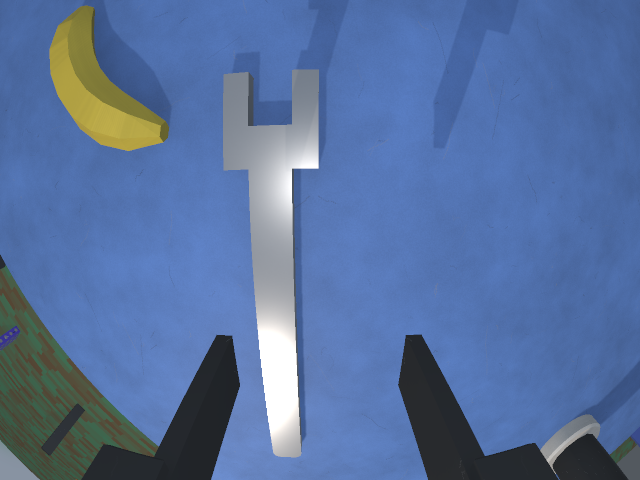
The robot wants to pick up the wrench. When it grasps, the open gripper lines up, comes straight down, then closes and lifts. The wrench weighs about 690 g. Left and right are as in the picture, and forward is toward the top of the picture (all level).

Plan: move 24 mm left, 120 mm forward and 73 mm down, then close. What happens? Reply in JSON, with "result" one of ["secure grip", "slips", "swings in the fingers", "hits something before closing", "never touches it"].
{"result": "swings in the fingers"}
